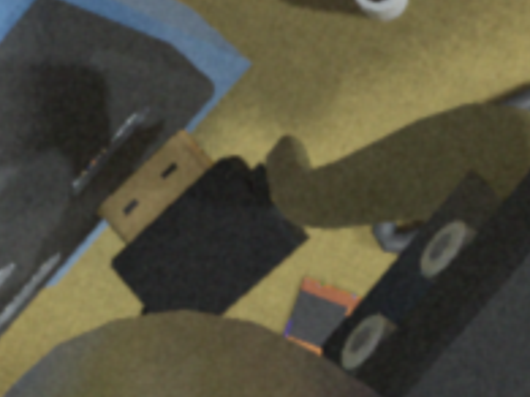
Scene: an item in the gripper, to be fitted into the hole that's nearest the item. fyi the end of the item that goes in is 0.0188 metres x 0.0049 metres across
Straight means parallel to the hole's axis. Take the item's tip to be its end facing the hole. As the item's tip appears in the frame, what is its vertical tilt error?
Tip tilted up
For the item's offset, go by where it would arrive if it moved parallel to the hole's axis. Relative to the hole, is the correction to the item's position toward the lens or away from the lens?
Away from the lens
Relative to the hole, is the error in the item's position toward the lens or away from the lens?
Toward the lens
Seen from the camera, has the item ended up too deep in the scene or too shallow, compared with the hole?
Too shallow
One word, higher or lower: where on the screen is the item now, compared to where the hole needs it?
higher
